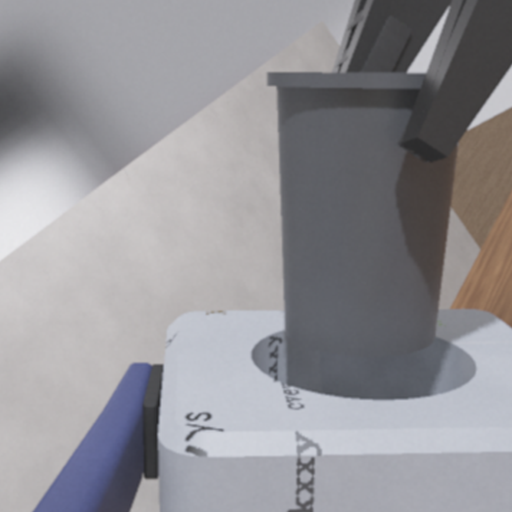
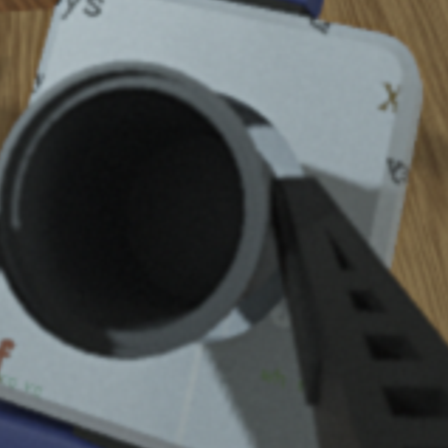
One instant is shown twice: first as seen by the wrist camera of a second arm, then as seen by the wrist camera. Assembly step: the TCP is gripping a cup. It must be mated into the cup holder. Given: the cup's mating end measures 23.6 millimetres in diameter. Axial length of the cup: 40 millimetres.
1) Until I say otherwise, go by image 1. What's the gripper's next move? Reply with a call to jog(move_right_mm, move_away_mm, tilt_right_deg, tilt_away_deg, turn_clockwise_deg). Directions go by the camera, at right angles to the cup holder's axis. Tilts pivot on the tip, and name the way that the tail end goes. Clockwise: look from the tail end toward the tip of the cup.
jog(0.6, -3.0, 0, 0, 0)
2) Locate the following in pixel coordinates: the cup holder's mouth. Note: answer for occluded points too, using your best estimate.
[361, 356]
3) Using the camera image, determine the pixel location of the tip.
[358, 331]
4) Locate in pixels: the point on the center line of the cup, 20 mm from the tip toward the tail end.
[364, 207]
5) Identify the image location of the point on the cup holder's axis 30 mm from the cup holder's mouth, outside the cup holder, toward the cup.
[369, 164]
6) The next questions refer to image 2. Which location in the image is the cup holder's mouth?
[187, 211]
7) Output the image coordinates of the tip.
[203, 217]
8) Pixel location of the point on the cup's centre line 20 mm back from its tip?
[168, 211]
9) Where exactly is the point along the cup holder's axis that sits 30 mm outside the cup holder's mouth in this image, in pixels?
[130, 201]
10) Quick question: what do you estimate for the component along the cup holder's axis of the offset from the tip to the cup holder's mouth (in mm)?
3.1
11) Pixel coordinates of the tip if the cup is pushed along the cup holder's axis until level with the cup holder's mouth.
[208, 218]
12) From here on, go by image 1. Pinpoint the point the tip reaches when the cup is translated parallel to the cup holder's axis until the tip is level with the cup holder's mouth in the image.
[358, 349]
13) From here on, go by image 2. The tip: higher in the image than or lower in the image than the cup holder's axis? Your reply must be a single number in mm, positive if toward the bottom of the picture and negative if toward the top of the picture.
0.9
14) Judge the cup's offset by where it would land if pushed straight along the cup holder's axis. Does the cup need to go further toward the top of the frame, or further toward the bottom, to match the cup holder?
Further toward the top
